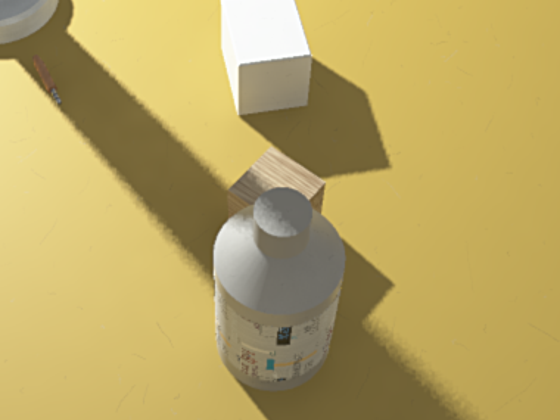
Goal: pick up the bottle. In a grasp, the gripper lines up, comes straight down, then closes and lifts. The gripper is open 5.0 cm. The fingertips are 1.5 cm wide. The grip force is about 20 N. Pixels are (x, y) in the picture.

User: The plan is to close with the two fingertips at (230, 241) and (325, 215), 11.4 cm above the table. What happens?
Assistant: It's held firmly, and lifts cleanly.
